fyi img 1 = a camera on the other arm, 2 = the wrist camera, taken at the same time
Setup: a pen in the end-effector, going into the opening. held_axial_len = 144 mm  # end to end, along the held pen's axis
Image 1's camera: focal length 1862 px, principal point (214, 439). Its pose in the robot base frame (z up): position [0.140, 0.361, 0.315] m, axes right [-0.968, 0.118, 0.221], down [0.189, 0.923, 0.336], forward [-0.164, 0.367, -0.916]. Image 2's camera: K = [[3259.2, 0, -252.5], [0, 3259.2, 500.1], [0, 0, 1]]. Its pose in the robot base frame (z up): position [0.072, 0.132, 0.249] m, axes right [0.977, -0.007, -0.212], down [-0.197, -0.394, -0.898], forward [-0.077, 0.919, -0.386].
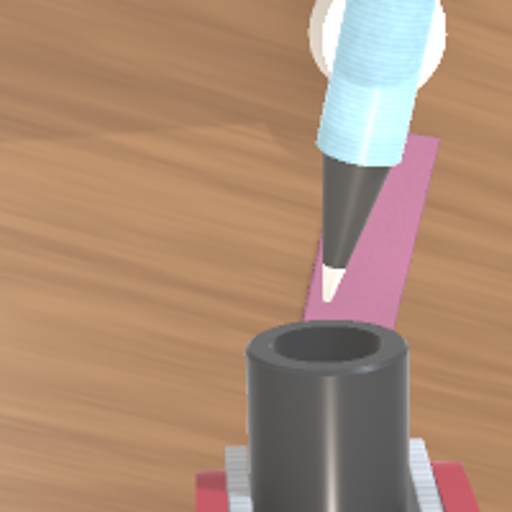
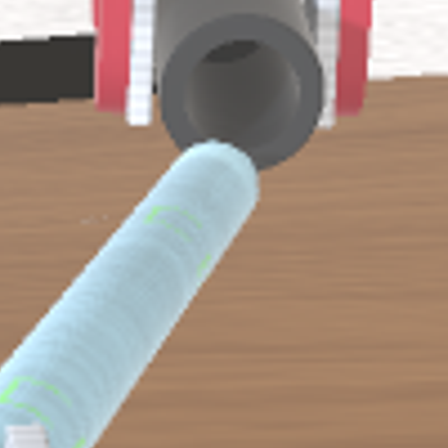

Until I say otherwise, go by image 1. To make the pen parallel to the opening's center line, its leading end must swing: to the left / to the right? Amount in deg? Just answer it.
Right, 12 deg
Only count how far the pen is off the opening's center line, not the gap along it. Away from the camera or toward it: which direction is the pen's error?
Away from the camera.
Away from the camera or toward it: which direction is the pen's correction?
Toward the camera.
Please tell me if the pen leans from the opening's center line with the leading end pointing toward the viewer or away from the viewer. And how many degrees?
Away, 5 deg
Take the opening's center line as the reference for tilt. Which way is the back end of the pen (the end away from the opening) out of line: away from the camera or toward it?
Toward it
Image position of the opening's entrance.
(326, 343)
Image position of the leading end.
(326, 300)
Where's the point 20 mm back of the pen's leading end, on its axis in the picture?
(371, 94)
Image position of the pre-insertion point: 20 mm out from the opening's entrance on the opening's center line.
(323, 126)
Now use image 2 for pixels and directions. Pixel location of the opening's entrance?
(242, 95)
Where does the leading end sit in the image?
(237, 155)
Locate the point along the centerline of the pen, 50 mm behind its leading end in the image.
(146, 274)
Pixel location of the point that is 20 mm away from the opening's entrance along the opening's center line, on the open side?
(257, 161)
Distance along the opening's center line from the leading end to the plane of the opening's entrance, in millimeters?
3 mm
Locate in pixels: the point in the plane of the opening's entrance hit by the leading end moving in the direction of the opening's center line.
(235, 147)
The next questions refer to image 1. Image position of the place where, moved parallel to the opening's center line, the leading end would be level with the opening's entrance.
(327, 327)
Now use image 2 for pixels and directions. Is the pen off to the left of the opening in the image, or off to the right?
It's off to the left.
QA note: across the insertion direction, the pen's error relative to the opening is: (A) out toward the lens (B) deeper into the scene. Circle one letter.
B
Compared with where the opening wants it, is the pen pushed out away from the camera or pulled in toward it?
Pushed out
